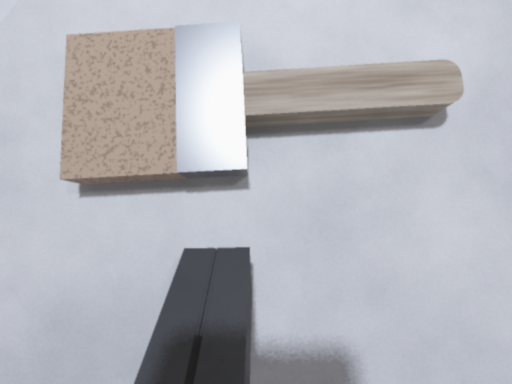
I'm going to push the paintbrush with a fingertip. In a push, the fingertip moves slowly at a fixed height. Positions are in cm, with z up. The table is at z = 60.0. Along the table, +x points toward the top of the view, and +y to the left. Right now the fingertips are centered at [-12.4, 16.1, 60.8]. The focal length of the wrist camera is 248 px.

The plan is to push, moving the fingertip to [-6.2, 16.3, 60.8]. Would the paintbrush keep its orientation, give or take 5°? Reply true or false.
true
